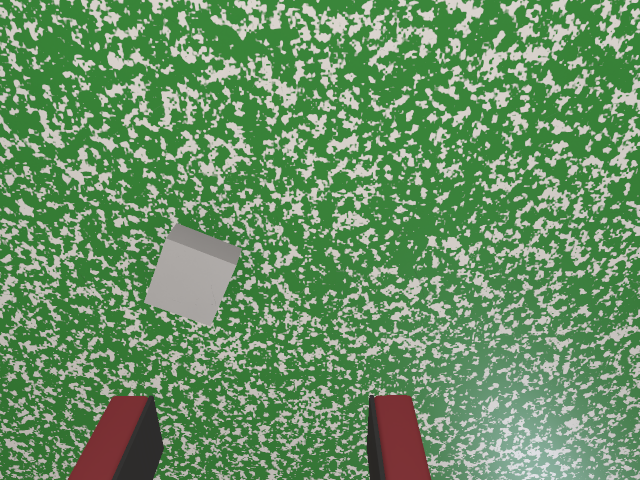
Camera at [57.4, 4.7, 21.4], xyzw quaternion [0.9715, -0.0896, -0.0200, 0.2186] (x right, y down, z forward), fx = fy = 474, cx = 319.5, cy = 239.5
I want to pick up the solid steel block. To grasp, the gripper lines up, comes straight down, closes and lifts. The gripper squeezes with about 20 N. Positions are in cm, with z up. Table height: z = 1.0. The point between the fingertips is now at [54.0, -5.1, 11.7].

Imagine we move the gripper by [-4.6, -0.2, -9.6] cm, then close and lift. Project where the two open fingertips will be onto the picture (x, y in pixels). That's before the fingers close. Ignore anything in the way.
[128, 281] and [251, 280]

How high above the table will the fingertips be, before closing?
1.1 cm

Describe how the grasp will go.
It's held firmly, and lifts cleanly.
